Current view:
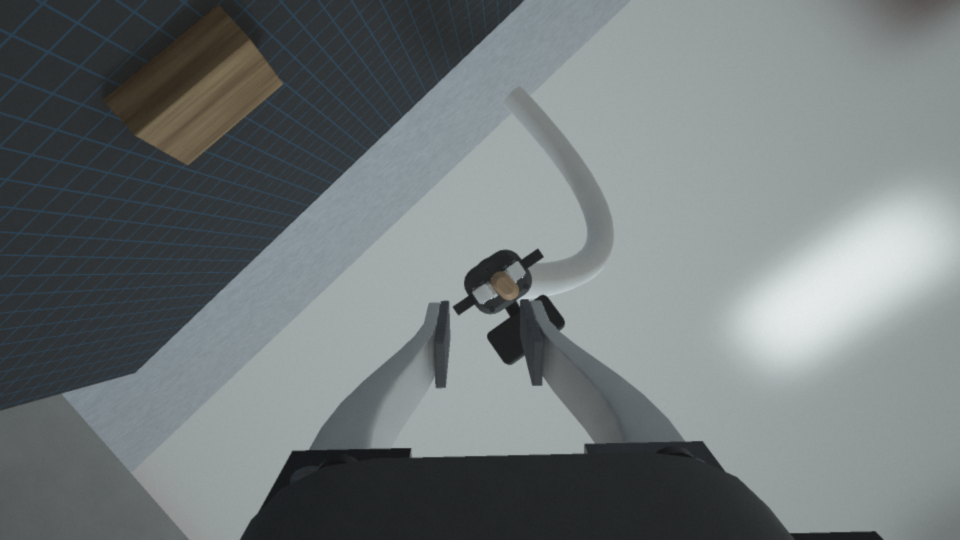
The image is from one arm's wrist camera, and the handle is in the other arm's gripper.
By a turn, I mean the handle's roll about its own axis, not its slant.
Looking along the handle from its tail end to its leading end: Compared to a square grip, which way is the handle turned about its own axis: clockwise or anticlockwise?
clockwise
